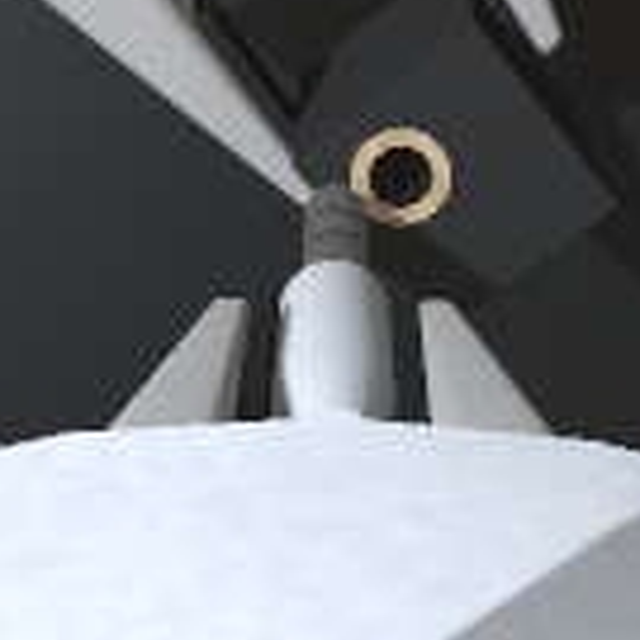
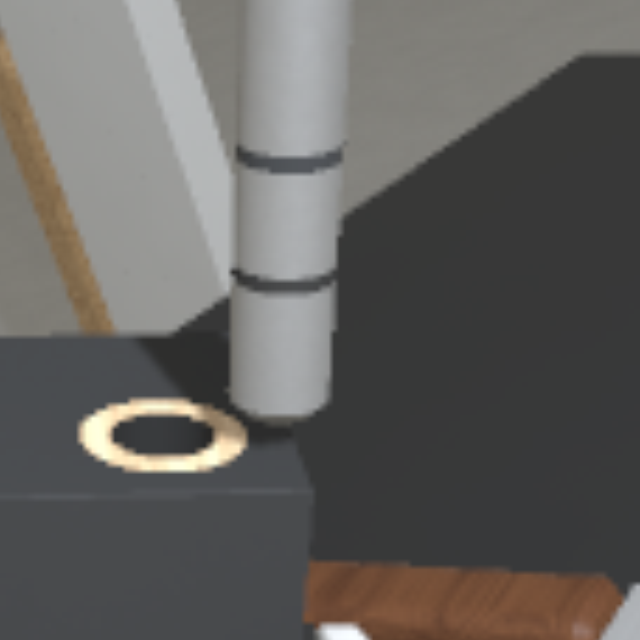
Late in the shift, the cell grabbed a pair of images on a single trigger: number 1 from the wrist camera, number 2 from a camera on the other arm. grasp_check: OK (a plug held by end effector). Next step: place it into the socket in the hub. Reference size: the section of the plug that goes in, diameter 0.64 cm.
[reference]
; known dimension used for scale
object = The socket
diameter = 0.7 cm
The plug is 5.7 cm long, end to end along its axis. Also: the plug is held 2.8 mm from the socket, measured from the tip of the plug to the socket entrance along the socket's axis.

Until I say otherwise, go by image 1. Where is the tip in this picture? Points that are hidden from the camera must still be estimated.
(336, 209)

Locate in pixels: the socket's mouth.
(400, 177)

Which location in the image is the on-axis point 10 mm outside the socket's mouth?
(403, 209)

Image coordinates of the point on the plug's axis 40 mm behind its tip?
(334, 355)

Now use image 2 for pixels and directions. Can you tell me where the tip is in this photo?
(278, 407)

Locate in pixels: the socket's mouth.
(163, 435)

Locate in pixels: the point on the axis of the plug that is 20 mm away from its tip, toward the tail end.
(291, 96)

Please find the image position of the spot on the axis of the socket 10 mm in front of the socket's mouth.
(167, 290)

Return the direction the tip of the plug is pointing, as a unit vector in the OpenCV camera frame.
[0.01, 0.84, 0.55]

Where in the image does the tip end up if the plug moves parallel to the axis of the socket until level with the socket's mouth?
(275, 447)

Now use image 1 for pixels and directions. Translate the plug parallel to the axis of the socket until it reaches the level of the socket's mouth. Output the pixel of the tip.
(336, 200)

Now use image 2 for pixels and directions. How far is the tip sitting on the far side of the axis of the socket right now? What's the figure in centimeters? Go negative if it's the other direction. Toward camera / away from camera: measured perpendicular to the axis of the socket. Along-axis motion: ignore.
-0.1

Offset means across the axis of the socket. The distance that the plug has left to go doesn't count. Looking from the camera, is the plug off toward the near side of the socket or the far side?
Near side
